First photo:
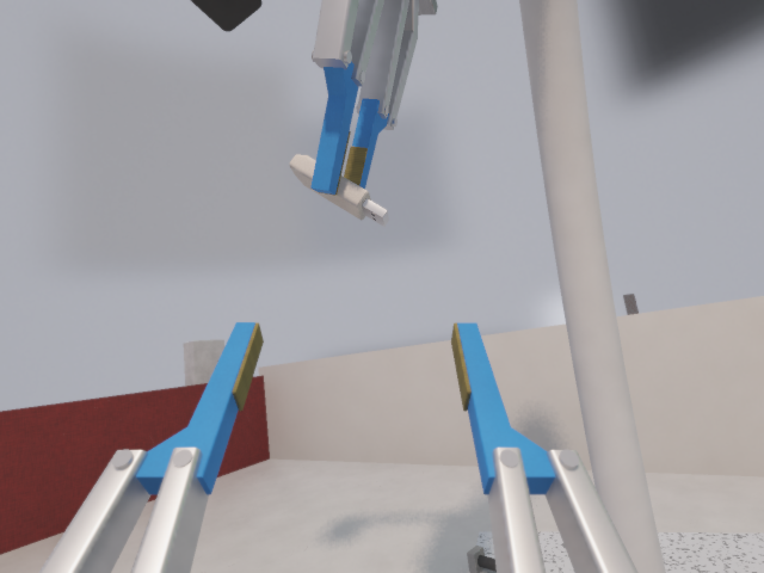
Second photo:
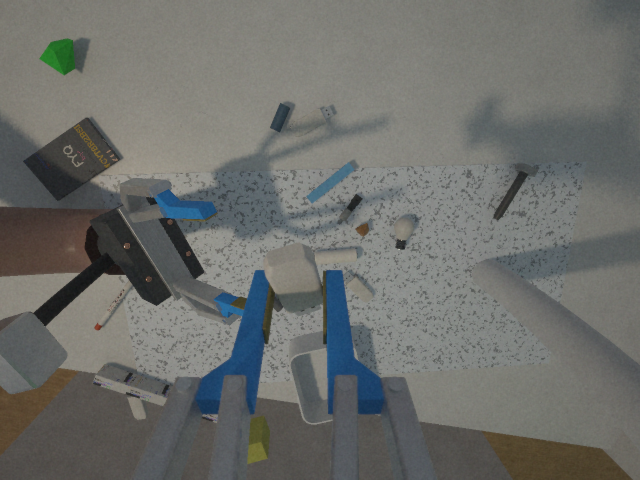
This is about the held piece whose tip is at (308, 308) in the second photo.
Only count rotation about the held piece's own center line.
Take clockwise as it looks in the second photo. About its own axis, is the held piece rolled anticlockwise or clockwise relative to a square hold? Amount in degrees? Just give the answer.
Anticlockwise, 16 degrees
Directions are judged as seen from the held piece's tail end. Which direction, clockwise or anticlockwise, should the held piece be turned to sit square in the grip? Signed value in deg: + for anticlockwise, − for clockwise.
-16
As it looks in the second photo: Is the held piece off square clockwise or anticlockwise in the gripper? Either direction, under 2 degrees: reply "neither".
Anticlockwise
